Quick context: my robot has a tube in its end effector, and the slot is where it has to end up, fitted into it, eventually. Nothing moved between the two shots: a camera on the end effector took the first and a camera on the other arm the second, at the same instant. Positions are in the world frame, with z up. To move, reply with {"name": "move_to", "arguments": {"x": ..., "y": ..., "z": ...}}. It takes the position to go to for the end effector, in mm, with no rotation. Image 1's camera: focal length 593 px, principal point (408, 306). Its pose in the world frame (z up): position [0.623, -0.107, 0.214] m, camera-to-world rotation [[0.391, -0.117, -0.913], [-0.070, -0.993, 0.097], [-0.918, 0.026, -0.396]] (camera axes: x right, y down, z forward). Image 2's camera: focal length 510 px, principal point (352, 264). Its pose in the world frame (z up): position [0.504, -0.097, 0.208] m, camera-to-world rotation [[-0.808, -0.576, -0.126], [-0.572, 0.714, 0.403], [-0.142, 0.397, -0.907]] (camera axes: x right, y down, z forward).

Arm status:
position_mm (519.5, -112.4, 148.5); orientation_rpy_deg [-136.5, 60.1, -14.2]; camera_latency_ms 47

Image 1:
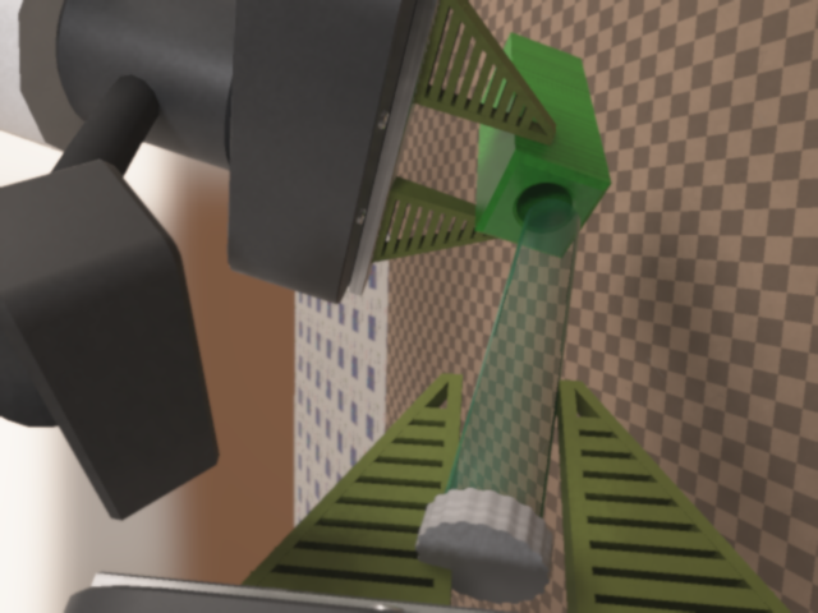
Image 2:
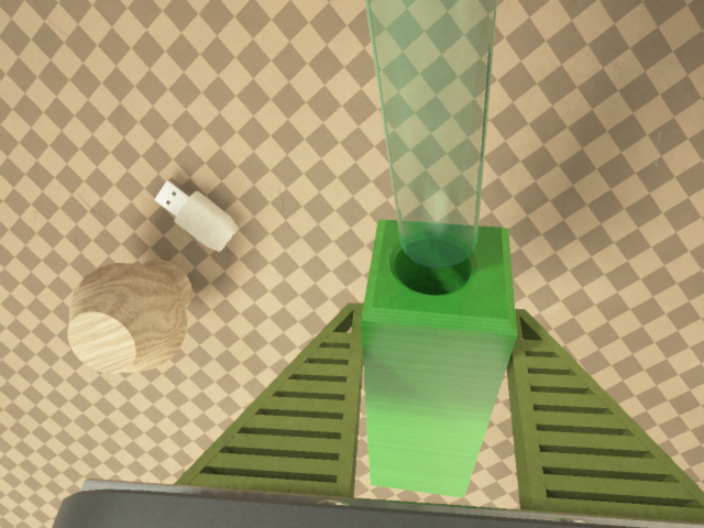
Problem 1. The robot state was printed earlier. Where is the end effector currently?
(519.5, -112.4, 148.5)
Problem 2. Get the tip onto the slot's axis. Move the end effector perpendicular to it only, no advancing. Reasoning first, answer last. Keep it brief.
Now at (519.5, -112.4, 148.5)
Move by (0.0, 1.3, 2.5)
x: 519.5 + 0.0 = 519.5
y: -112.4 + 1.3 = -111.1
z: 148.5 + 2.5 = 151.0
So: {"name": "move_to", "arguments": {"x": 519.5, "y": -111.1, "z": 151.0}}
